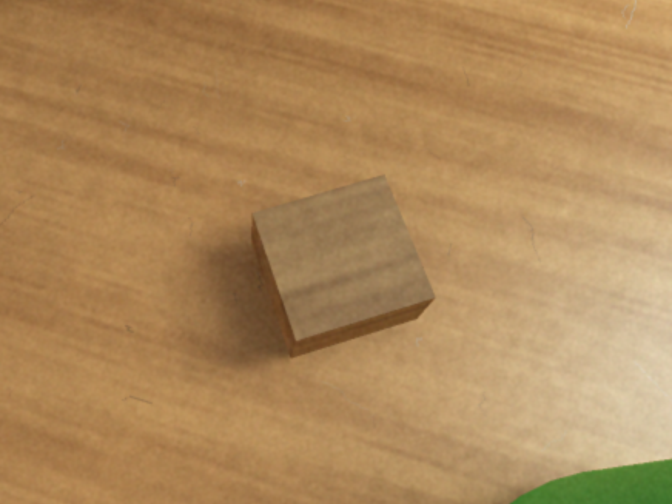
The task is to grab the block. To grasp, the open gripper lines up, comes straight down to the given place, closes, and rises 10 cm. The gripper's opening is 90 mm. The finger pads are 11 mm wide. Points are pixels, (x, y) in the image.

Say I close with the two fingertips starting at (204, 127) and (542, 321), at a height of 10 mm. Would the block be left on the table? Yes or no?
Yes
